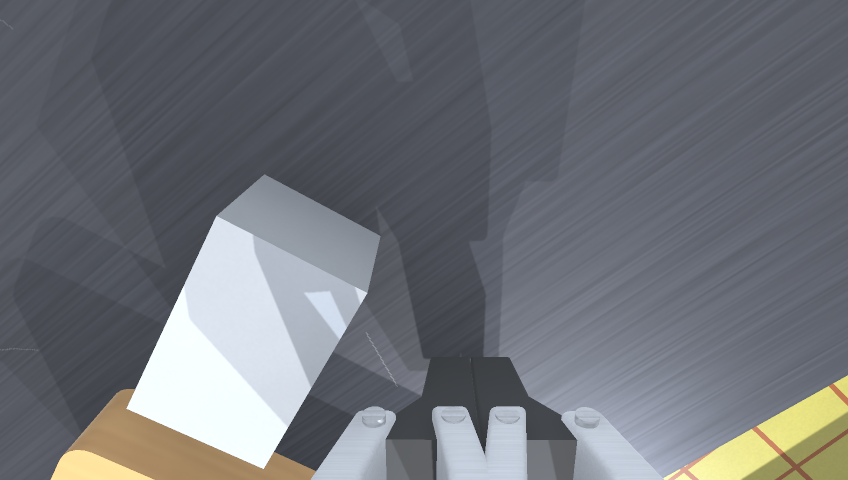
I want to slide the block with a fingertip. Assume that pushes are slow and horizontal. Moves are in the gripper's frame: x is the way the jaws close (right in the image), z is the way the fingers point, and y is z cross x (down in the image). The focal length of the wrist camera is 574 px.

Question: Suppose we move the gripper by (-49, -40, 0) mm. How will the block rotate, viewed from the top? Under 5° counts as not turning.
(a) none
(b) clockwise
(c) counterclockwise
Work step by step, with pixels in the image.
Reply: The push goes from (469, 396) to (248, 238).
In the image, it goes mostly left.
The center of mass is at (264, 315). Projected to the push's height, it's at (272, 300).
The push's line passes above the center of mass.
Pushing left, above the center of mass, turns it counterclockwise.
Answer: c
